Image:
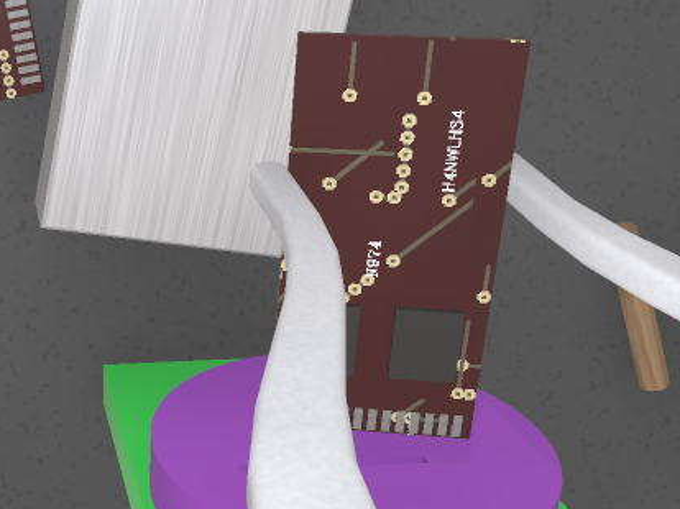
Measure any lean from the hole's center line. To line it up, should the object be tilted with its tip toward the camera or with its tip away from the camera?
Tilt it 5° with its tip toward the camera.

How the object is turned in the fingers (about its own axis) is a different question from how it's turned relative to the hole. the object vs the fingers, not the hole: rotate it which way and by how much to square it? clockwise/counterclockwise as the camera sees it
counterclockwise, 14°

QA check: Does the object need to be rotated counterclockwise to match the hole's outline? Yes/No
Yes

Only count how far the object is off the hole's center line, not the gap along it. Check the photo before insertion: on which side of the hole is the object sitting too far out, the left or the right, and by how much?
The right, 4.7 mm

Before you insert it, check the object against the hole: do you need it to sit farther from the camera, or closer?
Farther

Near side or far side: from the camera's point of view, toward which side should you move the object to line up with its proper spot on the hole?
Far side

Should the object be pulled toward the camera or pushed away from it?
pushed
